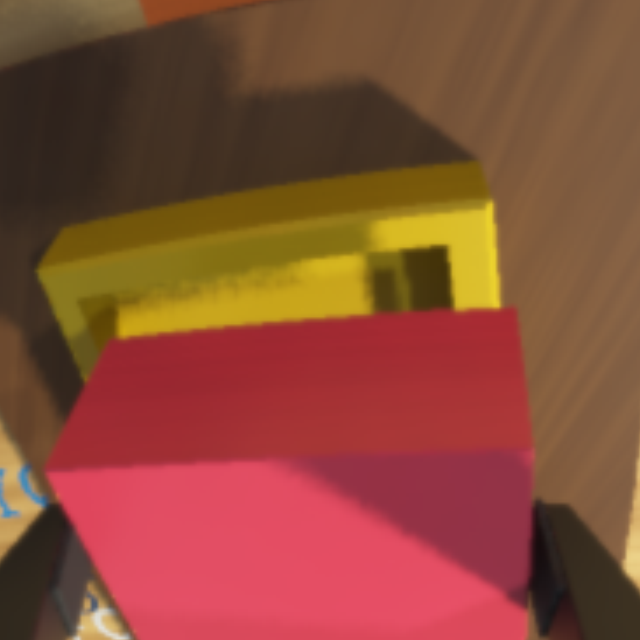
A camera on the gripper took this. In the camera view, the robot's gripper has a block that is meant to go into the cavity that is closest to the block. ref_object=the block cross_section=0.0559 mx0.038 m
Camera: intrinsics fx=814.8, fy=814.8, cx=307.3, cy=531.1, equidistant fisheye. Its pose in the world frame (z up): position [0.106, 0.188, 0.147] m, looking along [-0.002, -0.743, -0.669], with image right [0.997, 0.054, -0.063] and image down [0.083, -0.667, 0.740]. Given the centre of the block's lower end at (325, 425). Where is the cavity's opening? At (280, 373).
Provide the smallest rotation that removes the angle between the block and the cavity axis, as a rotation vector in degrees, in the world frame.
[-1, 4, 0]
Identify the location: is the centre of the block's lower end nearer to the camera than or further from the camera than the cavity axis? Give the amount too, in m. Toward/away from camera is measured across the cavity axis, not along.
Nearer, 0.002 m
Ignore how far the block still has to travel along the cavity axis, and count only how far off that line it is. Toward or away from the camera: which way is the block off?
Toward the camera
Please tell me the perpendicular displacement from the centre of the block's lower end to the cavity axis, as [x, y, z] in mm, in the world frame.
[-7.8, -1.7, 0.0]
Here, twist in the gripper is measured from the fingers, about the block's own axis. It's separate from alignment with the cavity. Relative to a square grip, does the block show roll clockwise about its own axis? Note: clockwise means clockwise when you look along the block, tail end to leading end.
No
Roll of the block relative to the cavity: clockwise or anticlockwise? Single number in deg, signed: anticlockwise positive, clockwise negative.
-1
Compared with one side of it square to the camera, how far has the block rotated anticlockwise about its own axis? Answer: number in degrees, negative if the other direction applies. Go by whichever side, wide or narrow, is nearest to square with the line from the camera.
+16
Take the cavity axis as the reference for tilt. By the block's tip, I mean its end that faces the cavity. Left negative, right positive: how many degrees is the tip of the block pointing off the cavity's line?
4°
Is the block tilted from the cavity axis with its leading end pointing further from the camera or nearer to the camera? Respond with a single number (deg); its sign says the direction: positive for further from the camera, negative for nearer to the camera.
-1
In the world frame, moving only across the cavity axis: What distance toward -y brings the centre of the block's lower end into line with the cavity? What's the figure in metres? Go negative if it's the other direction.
+0.002
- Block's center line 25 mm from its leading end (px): (303, 556)
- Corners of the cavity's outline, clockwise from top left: (75, 299), (448, 243), (466, 446), (152, 477)
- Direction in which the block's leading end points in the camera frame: [0.13, -0.74, 0.66]
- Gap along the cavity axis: 0.014 m
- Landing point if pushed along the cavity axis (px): (329, 368)
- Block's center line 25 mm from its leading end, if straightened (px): (316, 555)
